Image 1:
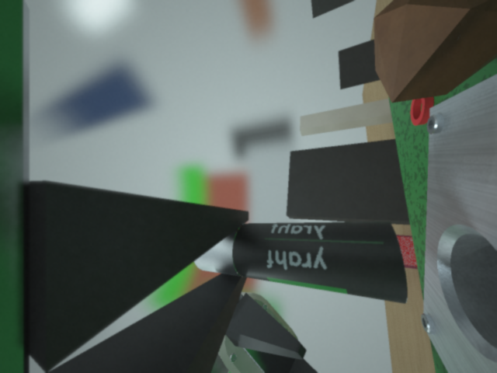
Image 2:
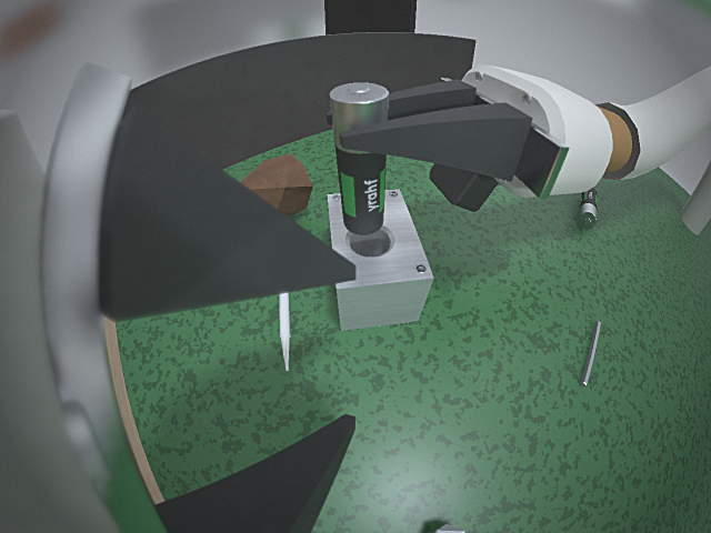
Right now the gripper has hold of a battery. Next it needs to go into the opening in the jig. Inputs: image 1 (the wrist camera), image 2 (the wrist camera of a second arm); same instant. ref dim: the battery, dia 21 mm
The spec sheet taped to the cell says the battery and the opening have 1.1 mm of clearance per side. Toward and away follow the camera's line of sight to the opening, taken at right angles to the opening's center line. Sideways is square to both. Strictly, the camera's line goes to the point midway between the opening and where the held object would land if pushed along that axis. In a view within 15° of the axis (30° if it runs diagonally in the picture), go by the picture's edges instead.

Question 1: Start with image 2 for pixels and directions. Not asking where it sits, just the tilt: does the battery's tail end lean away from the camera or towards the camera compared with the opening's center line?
Towards
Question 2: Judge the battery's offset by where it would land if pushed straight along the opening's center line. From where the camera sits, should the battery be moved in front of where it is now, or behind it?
in front
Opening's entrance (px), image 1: (467, 284)
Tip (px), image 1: (396, 259)
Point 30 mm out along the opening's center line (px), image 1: (326, 262)
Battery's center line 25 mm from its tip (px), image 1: (305, 253)
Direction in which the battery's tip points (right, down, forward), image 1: [0.86, -0.12, -0.50]
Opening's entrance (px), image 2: (370, 238)
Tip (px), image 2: (363, 220)
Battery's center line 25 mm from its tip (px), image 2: (362, 183)
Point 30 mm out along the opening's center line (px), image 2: (372, 194)
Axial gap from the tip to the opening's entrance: 12.1 mm
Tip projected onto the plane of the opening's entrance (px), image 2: (363, 236)
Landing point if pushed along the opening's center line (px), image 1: (458, 267)
